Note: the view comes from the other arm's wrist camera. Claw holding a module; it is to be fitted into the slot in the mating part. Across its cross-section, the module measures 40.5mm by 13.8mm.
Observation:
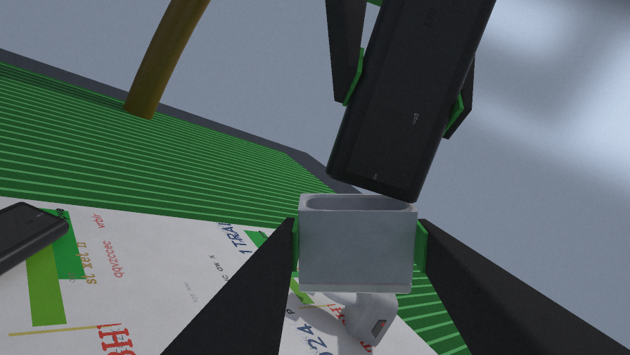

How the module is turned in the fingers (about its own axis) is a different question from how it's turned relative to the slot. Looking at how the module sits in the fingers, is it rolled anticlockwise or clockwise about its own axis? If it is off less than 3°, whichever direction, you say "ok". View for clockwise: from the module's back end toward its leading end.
ok
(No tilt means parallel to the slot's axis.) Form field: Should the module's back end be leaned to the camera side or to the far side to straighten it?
The back end should be leaned 7.5° to the camera side.
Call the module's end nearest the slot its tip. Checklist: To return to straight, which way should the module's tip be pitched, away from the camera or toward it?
The tip should be pitched 7.5° away from the camera.
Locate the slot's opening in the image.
(355, 201)
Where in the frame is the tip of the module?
(369, 188)
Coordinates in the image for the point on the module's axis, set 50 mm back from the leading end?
(412, 71)
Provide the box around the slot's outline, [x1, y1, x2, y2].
[305, 195, 406, 209]
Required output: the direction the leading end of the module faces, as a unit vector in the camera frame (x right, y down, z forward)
[-0.31, 0.93, 0.19]
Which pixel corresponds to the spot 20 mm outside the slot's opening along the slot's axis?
(357, 156)
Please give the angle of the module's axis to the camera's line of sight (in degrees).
80.6°
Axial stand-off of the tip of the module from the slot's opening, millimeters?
7 mm
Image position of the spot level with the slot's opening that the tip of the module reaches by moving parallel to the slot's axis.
(369, 204)
